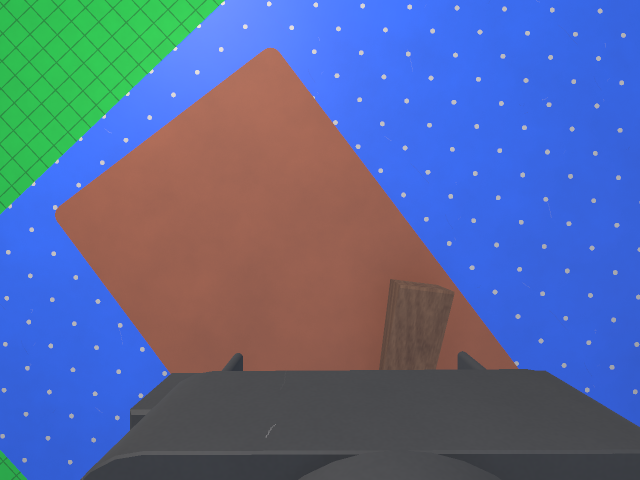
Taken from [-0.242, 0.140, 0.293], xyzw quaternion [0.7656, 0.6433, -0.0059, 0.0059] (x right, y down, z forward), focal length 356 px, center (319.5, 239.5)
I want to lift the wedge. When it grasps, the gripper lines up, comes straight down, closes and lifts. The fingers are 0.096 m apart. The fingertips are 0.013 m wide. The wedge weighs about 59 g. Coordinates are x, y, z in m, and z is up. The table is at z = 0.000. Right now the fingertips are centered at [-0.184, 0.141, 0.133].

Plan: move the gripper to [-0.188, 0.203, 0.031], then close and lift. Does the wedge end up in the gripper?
Yes

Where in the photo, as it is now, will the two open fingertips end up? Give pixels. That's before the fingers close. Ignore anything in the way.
[357, 299] and [489, 297]

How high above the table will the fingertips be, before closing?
0.031 m

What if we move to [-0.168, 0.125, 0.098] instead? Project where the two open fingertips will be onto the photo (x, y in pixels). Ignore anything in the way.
[235, 378] and [410, 377]
